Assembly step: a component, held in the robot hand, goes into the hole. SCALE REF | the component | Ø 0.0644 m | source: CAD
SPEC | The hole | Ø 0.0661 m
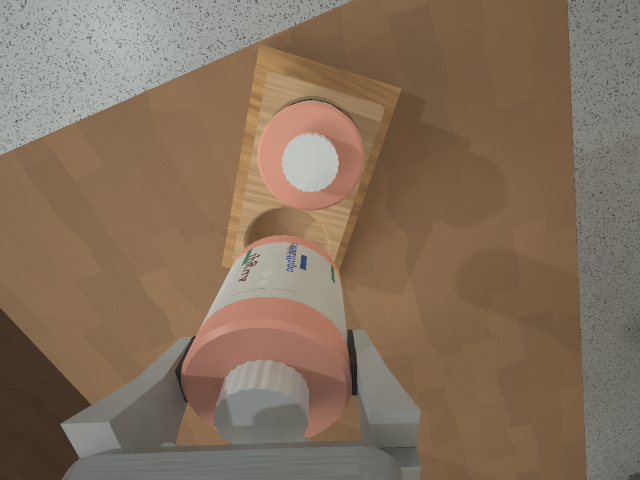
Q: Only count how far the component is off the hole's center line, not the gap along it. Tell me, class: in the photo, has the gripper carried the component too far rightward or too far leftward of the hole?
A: It has carried it too far rightward.
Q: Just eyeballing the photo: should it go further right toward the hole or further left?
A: It should go further left.
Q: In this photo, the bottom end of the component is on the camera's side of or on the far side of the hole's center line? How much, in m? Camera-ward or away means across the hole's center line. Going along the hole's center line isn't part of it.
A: camera's side, 0.0123 m
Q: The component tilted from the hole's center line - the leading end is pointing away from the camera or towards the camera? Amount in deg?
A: 0°
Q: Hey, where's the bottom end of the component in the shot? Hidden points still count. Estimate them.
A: (285, 284)
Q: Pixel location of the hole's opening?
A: (287, 247)
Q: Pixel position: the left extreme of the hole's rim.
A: (246, 239)
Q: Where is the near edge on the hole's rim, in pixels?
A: (294, 209)
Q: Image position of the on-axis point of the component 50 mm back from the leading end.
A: (274, 344)
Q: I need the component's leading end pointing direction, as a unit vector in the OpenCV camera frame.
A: [0.00, -0.41, 0.91]
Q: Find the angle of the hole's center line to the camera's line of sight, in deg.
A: 26°
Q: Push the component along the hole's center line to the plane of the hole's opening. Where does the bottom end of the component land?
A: (294, 234)
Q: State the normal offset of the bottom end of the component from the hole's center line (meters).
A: 0.0130 m
